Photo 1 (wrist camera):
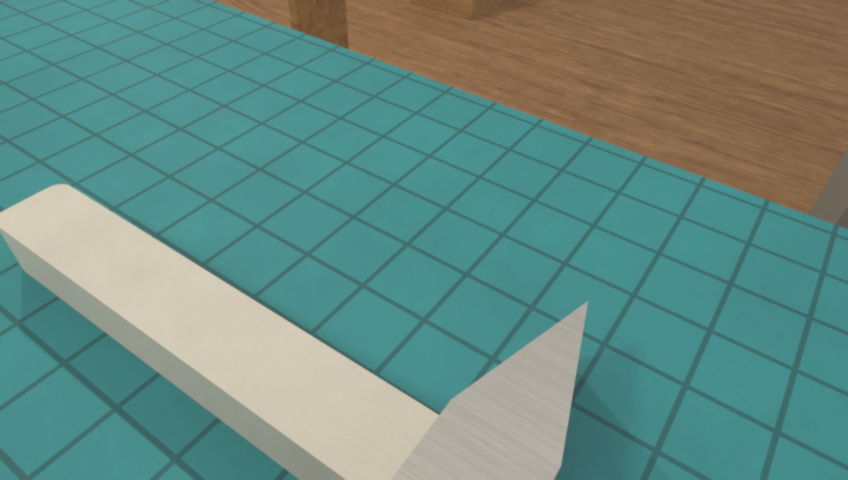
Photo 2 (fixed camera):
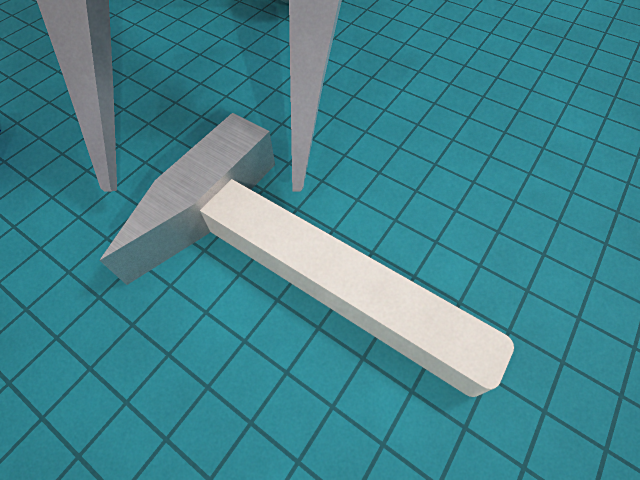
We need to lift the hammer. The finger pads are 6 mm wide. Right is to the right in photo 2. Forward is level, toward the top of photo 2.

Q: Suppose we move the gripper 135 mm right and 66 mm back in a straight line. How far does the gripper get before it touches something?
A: About 28 mm
